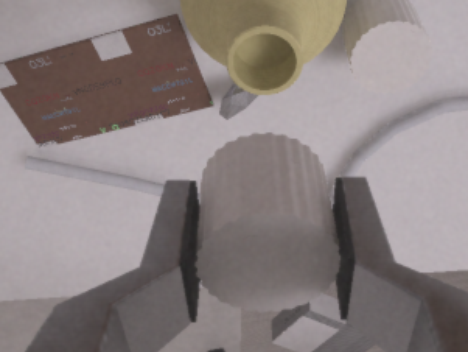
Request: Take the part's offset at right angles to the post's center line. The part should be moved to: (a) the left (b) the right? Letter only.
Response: b
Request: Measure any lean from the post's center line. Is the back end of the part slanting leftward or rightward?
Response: It slants rightward.
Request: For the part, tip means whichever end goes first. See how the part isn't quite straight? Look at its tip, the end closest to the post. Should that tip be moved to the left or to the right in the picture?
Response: Right
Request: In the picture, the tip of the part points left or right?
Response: left
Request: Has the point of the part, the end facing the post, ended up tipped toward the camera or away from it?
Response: Away from it
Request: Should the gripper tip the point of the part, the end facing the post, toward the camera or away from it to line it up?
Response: Toward the camera
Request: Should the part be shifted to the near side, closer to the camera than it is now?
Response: Yes
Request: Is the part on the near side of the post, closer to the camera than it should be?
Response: No
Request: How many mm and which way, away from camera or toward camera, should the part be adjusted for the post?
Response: 8.2 mm toward the camera.
